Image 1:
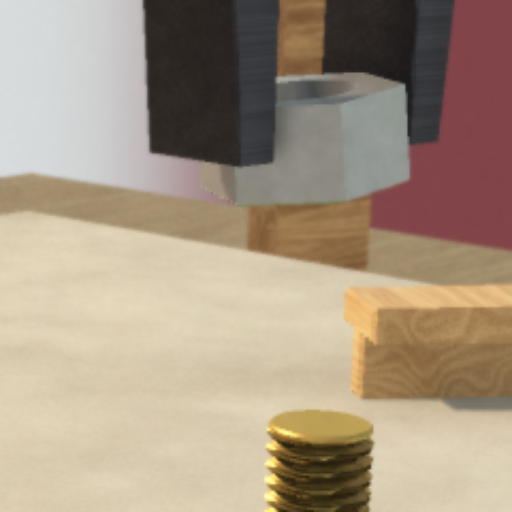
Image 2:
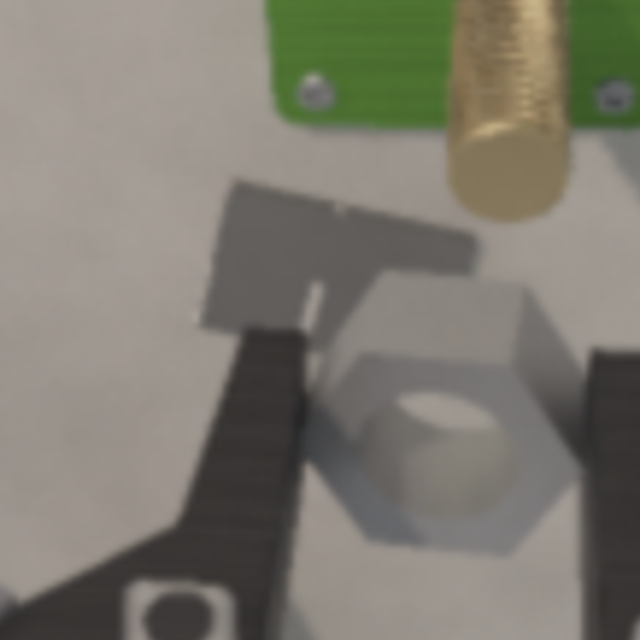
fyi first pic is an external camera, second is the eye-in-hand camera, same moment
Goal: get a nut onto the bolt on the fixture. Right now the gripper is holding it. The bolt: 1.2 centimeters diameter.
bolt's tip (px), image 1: (321, 423)
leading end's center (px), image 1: (304, 185)
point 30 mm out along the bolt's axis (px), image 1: (333, 152)
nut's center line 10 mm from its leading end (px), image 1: (298, 91)
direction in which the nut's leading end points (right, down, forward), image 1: [0.10, 0.96, 0.26]
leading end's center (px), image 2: (455, 370)
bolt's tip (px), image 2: (508, 176)
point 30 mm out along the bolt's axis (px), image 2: (504, 406)
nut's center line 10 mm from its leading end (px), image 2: (437, 455)
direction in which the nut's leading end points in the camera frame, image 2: [0.16, -0.49, 0.85]
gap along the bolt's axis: 26.8 mm
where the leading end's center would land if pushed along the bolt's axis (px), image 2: (466, 169)
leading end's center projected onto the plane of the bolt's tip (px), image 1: (293, 427)
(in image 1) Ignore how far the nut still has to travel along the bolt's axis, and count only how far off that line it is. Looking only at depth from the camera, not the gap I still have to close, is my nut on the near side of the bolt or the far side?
It's on the near side.
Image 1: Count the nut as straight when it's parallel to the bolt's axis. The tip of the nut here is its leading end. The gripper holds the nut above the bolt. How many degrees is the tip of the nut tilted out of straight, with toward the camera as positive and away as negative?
-3°
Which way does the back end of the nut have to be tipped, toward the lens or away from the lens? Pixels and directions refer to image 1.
Away from the lens
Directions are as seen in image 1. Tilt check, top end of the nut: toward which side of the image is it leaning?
Left
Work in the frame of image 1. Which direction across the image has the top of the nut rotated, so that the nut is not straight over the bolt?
Left
